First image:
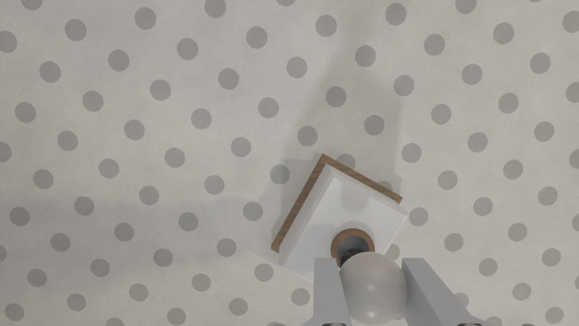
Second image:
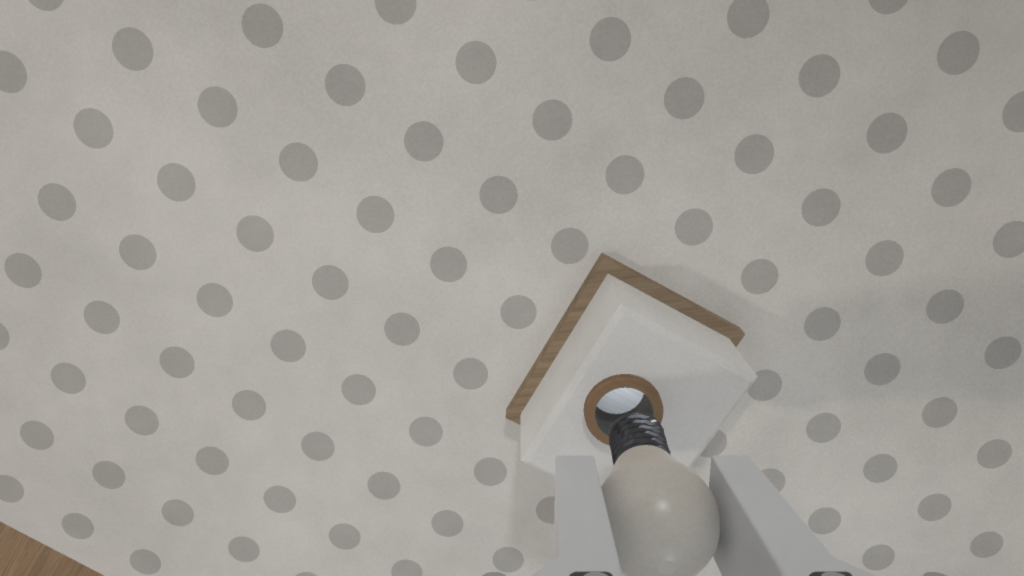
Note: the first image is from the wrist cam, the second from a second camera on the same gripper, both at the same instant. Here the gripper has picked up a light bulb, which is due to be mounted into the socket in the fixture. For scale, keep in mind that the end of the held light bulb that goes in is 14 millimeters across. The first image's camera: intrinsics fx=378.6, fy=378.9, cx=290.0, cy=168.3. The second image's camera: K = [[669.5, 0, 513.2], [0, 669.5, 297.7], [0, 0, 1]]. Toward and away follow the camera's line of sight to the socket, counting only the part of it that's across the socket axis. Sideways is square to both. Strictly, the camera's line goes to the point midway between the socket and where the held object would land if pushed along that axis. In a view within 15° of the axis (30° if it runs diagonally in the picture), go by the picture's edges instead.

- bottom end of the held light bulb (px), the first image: (354, 262)
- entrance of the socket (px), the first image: (353, 251)
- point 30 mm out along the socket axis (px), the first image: (366, 279)
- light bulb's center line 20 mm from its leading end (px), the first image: (364, 278)
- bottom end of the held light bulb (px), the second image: (635, 433)
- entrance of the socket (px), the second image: (624, 413)
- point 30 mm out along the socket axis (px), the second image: (643, 480)
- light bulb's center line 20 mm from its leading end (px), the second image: (648, 487)
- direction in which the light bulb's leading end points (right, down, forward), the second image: [0.03, -0.42, 0.91]
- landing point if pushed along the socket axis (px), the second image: (628, 411)
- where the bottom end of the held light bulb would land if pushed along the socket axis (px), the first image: (350, 252)
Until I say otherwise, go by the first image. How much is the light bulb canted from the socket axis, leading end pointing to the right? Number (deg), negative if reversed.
-3
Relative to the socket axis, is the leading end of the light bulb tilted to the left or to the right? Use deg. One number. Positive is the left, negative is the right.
3
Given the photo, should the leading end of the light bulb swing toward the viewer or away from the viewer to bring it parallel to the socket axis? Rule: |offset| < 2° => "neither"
toward
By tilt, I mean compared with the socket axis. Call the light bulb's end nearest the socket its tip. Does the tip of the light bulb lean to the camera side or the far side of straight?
It leans to the far side, by 4°.
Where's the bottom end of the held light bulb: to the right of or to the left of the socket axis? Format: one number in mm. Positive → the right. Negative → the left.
-1
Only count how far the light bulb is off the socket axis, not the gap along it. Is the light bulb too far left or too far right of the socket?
left
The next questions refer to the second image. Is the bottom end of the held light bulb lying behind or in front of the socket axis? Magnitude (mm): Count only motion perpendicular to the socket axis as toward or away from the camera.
0 mm
